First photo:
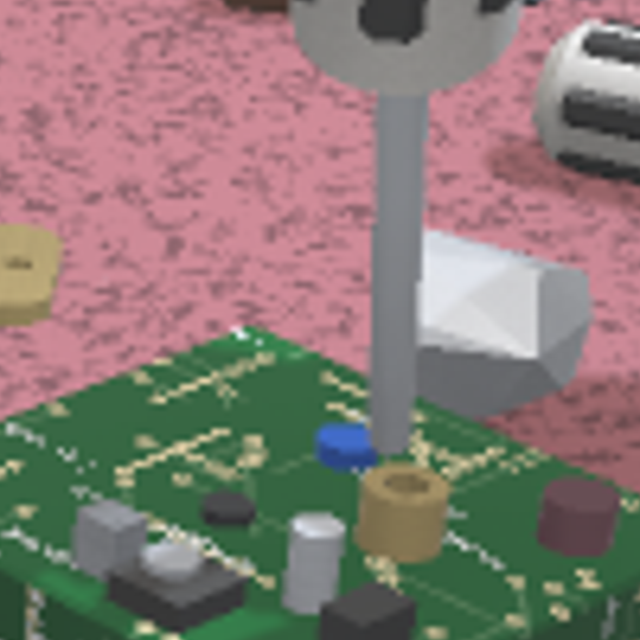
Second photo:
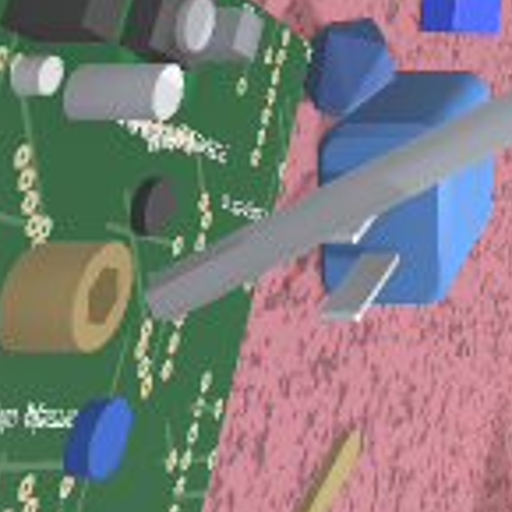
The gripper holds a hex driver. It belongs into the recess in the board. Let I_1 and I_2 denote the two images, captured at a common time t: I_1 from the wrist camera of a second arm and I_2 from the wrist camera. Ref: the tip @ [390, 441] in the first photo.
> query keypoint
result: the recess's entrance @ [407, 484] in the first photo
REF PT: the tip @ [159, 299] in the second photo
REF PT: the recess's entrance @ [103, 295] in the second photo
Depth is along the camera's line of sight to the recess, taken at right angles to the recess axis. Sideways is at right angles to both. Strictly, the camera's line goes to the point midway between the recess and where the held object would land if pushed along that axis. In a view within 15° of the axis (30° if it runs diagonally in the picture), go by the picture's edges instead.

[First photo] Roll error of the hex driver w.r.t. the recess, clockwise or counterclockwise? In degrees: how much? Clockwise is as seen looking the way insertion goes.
4 degrees clockwise
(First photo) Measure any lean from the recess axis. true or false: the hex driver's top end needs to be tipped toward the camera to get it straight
false
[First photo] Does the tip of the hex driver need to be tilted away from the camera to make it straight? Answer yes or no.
no
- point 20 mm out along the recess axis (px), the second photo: [328, 295]
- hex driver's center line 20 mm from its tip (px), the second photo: [358, 195]
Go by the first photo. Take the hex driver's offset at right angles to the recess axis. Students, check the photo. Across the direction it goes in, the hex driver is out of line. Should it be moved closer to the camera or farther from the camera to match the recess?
Closer
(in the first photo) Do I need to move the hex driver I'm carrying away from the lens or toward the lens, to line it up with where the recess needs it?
I need to move it toward the lens.
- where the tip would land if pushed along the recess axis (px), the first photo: [385, 473]
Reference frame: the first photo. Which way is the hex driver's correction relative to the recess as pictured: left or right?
Right
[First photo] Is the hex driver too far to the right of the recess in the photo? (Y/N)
N
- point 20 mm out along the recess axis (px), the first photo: [435, 296]
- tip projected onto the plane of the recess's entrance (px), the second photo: [119, 299]
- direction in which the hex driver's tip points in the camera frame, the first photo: [0.13, 0.49, 0.86]
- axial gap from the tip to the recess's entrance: 3.6 mm
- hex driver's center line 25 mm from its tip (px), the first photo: [396, 272]
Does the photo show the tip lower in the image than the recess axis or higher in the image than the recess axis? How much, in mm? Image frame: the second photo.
0.3 mm lower
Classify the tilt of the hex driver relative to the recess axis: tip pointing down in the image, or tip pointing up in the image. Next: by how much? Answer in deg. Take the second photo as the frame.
25 degrees down
